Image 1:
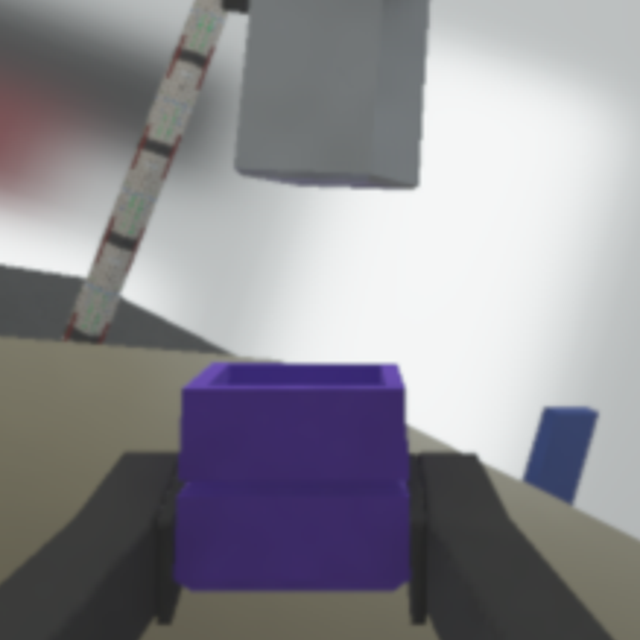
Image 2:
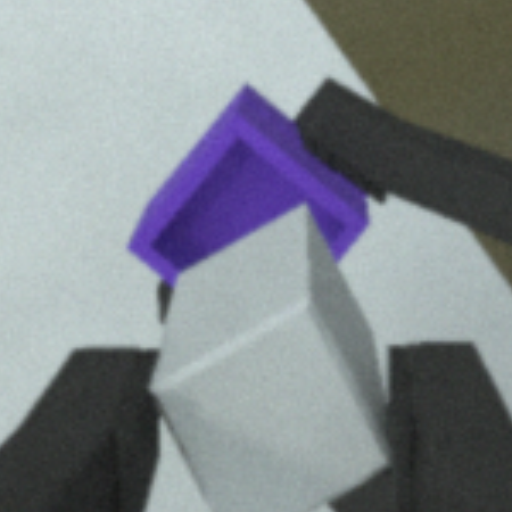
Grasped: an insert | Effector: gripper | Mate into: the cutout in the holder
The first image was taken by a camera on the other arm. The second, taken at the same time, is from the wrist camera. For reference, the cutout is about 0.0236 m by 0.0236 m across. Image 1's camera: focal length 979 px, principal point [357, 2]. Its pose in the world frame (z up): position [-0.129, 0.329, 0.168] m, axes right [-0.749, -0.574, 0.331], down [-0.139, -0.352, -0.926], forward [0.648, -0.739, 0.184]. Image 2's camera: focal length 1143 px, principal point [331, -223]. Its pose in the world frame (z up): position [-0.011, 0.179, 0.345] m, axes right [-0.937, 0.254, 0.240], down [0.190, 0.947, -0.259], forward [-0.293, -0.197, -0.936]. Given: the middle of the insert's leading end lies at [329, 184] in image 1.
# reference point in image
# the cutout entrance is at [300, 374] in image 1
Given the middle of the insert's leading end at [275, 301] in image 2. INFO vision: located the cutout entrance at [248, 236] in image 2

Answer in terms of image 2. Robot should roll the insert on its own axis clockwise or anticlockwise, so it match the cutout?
anticlockwise
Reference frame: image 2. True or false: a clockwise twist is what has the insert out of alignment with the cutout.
True
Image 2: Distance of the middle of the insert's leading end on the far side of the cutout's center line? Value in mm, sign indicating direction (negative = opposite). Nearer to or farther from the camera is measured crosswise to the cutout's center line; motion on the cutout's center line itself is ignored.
-1.3
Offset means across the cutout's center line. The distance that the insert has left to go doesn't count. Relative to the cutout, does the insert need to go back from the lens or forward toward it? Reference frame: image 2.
Back from the lens, 1.3 mm.
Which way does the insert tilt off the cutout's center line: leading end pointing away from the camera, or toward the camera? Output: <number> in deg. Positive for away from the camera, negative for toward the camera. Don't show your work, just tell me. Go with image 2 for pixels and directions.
4
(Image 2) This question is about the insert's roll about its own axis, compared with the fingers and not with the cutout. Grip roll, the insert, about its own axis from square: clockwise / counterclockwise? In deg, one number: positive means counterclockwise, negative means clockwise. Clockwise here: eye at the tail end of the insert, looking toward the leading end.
28
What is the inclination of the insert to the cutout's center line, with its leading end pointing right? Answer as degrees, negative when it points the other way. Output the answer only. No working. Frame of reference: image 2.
-2
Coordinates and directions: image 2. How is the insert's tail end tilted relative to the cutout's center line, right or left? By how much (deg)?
Right, 2 deg
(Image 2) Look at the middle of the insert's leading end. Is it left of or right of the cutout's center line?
Right
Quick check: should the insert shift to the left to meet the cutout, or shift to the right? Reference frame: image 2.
It should shift to the left.
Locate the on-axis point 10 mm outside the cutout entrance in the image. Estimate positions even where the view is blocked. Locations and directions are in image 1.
[301, 301]
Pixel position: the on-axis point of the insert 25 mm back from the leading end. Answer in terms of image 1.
[342, 17]
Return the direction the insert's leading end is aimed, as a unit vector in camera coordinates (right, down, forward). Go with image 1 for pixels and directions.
[-0.07, 0.97, -0.24]
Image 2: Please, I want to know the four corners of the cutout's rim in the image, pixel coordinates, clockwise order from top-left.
[238, 136], [346, 226], [257, 336], [149, 245]
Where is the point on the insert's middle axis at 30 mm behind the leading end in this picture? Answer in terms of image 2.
[273, 394]
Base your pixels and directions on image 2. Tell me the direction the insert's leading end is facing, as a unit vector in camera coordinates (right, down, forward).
[-0.04, 0.09, 1.00]
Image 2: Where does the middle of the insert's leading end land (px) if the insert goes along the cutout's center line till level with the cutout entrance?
[283, 233]
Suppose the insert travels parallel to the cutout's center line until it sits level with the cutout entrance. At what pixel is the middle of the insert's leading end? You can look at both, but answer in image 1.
[328, 378]
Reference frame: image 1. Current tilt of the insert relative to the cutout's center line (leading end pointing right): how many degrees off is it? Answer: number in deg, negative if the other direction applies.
-4
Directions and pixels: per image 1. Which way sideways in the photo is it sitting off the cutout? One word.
right
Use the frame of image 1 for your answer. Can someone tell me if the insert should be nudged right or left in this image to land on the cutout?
It should be nudged left.
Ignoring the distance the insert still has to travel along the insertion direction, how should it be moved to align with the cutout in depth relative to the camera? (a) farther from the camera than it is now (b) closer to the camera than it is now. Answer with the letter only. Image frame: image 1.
a
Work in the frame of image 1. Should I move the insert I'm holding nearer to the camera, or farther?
I should move it farther.
